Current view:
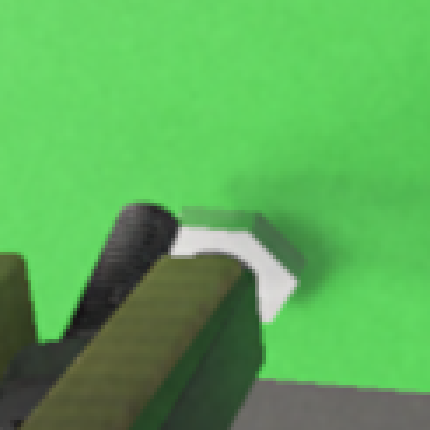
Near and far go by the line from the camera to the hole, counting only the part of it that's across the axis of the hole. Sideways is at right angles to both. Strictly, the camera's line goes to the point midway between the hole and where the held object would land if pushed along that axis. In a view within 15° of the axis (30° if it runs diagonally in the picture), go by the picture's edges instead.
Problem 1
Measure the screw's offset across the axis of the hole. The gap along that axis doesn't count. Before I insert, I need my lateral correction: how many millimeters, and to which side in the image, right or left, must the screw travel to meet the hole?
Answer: 8 mm, right

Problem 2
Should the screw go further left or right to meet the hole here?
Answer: right

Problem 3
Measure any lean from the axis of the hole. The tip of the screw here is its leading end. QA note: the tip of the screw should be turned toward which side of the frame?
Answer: Right

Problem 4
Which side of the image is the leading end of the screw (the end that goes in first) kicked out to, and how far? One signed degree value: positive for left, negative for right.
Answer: 5.2°

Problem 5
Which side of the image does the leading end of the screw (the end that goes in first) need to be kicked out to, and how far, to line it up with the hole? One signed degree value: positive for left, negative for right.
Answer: -5.2°

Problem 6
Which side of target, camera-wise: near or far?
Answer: Near.

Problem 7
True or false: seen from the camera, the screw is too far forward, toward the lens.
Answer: True
